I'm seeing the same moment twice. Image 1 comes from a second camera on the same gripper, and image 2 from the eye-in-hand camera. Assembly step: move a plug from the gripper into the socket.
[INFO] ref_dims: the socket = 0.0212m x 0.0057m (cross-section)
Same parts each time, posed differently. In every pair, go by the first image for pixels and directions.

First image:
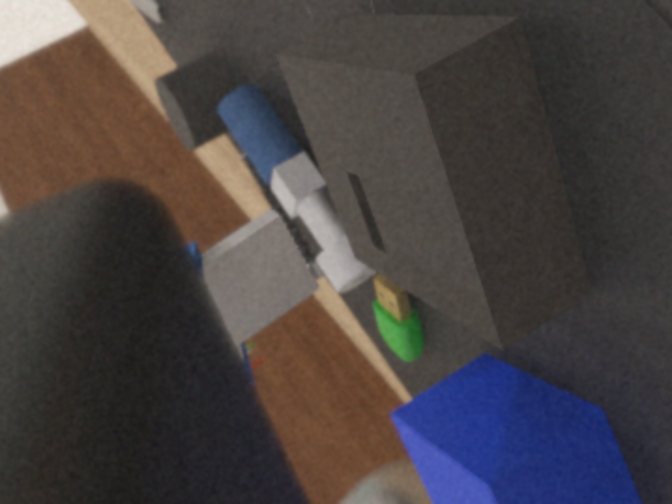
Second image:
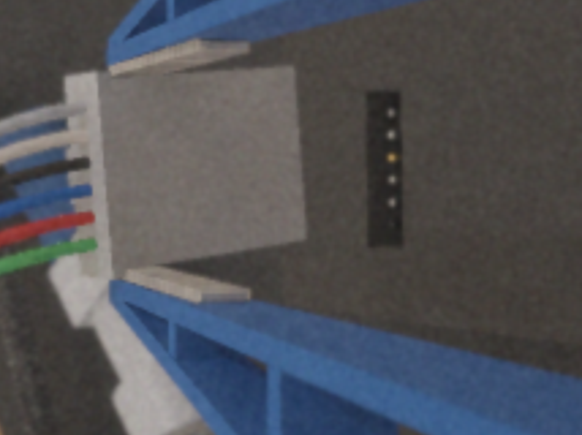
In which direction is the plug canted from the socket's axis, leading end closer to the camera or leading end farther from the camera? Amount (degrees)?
closer, 3°

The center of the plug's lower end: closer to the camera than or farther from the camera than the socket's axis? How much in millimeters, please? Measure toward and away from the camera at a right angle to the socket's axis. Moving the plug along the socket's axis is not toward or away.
closer, 2 mm

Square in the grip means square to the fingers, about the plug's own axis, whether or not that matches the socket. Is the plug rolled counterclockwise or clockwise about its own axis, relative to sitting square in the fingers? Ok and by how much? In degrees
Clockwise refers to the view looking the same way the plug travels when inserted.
0°
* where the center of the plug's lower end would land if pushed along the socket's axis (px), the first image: (367, 207)
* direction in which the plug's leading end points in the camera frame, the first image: [0.83, -0.54, 0.14]

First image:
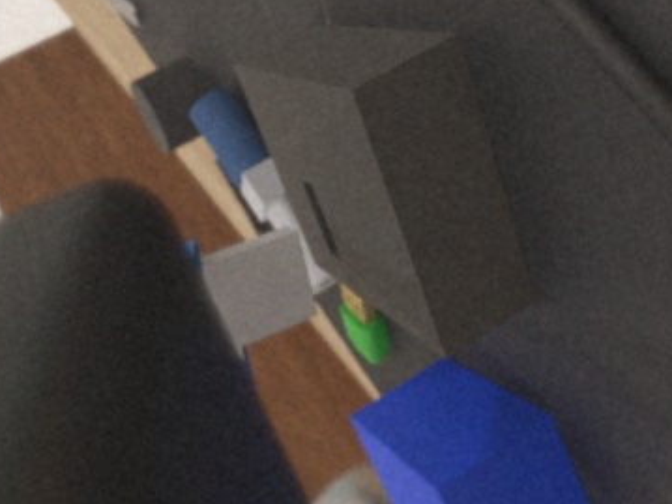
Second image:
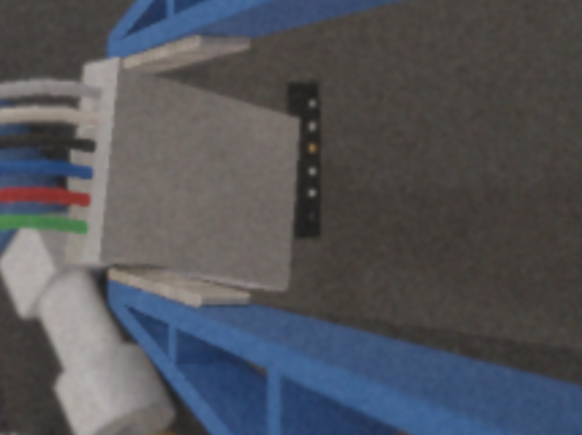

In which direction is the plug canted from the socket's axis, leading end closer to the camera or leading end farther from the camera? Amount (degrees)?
farther, 7°

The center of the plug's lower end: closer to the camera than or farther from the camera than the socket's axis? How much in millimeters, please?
closer, 2 mm

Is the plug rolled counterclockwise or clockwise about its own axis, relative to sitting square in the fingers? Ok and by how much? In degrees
counterclockwise, 4°
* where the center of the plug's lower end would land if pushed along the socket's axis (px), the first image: (341, 247)
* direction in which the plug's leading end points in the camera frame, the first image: [0.91, -0.31, 0.28]

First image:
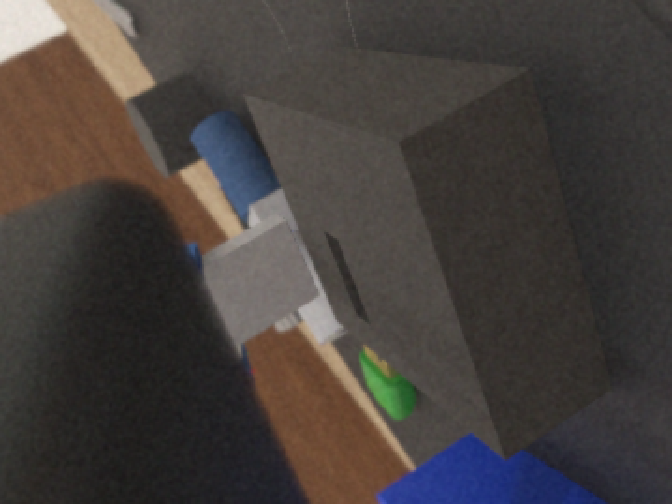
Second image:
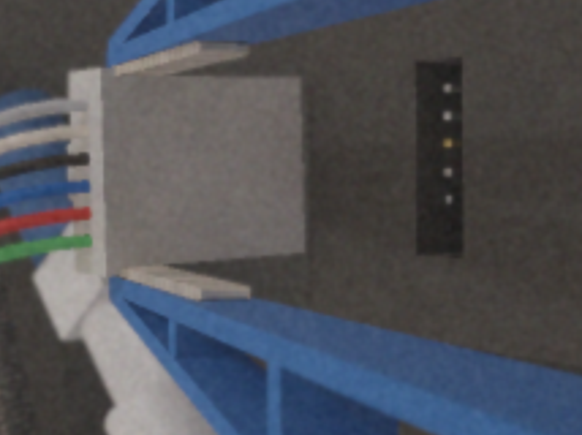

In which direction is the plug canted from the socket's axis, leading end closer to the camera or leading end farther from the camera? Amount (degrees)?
closer, 2°

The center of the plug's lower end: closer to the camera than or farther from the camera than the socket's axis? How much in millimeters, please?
farther, 18 mm

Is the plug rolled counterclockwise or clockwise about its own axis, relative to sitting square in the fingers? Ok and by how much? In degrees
0°
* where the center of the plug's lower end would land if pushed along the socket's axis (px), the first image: (304, 250)
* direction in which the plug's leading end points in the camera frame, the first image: [0.86, -0.49, 0.15]
